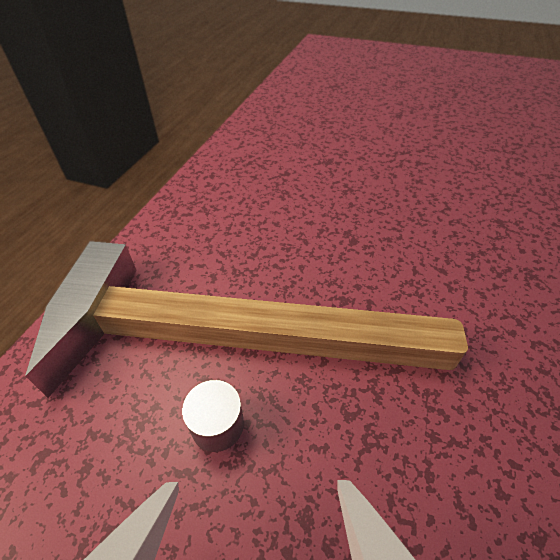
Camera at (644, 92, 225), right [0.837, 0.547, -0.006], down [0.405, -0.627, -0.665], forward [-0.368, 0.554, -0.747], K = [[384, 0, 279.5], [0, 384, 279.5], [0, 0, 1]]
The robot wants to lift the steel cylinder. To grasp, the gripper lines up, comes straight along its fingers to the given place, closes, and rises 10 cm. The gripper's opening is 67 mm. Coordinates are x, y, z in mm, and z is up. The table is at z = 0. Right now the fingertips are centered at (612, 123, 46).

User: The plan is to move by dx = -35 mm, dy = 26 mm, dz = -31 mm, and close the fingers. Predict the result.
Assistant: It's held firmly, and lifts cleanly.
